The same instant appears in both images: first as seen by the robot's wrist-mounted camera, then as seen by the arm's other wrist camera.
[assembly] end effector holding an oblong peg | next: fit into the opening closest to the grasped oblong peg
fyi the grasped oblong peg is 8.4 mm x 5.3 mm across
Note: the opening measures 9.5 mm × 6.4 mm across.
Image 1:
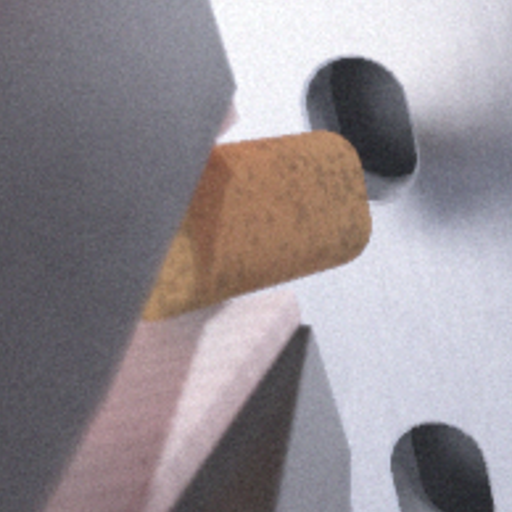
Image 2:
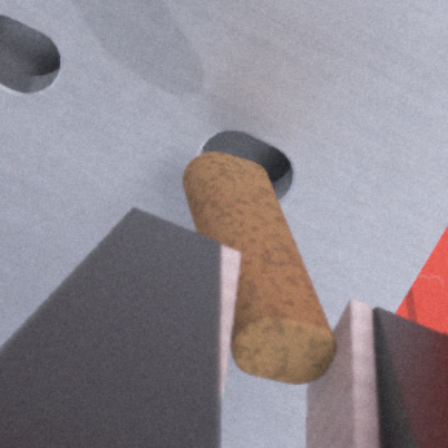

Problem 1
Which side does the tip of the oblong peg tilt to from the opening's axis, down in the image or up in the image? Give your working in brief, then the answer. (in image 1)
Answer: Tip at (327, 198)
20 mm back along its center line: (184, 229)
If it were straight, that would be at (204, 324)
The difference has a component of 91.0 px up in the image
At about 18.16 px/mm, that's 91.0 / 18.16 = 5.0 mm
Its rear end leans asin(5.0 / 20) = 14° that way, so its tip points down in the image
Answer: down
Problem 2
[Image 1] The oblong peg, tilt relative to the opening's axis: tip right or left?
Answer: right
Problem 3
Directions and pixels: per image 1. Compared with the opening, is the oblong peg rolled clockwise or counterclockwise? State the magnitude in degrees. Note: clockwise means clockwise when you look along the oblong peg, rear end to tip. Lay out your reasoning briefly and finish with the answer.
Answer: Across its tip, its midline runs from (314, 131) to (340, 265)
Matched to the opening, that would run from (318, 131) to (335, 266)
So it's rolled about 4° counterclockwise
Answer: 4 degrees counterclockwise
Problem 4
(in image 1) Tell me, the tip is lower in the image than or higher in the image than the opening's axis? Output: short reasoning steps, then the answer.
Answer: Tip at (327, 198), opening at (360, 131)
Gap along the axis ≈ 6.0 mm
Pushed straight in, it lands at (357, 167)
Its miss has a component of 36.4 px down in the image
Scale that way ≈ 15.1 px/mm
Offset = 36.4 / 15.1 = 2.4 mm
Answer: lower
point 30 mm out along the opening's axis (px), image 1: (176, 310)
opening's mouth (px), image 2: (246, 169)
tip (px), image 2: (225, 179)
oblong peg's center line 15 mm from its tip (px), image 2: (259, 275)
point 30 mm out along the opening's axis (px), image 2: (234, 339)
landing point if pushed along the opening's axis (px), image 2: (228, 153)
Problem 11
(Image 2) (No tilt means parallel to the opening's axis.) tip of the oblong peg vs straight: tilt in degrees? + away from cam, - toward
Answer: -6°
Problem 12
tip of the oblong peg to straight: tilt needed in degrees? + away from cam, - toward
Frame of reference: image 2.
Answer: +6°
